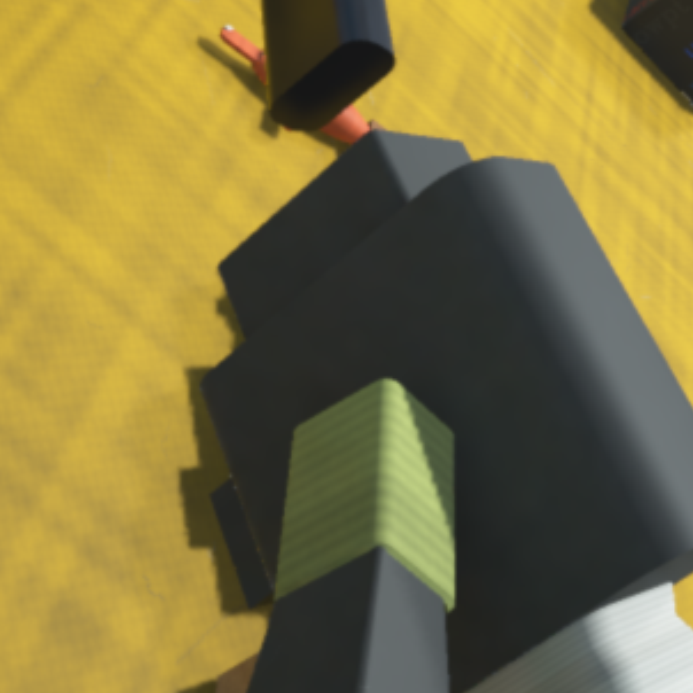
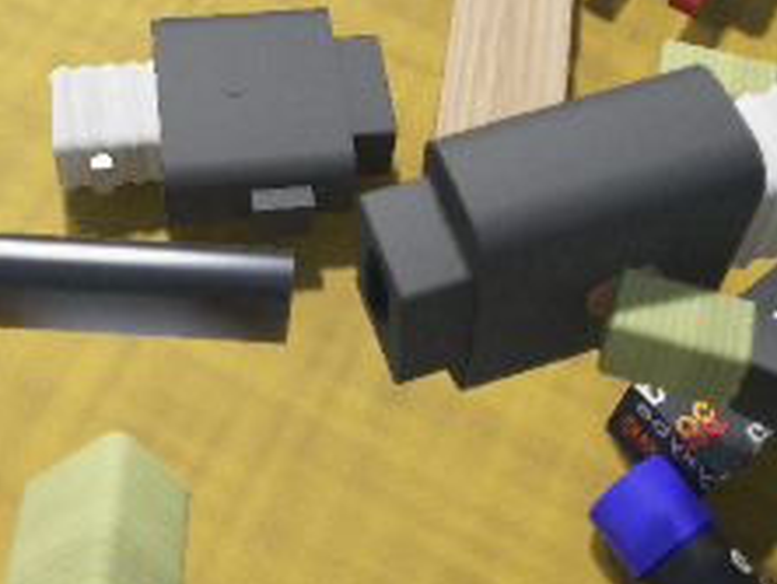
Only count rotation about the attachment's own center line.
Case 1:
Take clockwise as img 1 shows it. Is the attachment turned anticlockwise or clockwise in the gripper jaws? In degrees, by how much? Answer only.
10 degrees anticlockwise

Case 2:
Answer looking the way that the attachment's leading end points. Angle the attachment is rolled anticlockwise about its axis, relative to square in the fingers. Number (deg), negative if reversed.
10

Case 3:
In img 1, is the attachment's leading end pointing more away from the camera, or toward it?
Away

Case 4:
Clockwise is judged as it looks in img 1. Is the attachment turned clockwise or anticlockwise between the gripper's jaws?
Anticlockwise
